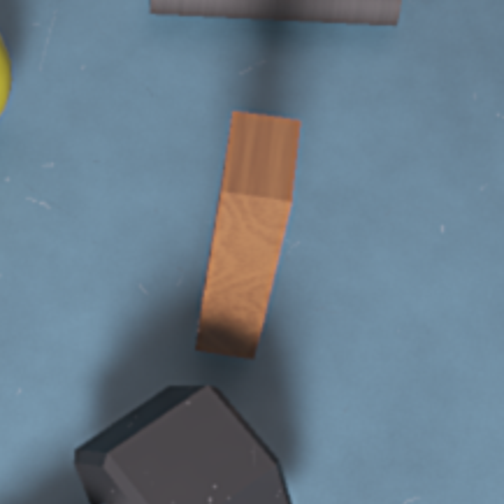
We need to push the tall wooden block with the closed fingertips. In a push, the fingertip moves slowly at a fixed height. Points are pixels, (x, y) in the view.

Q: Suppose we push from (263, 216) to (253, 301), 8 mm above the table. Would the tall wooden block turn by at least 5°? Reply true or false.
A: true
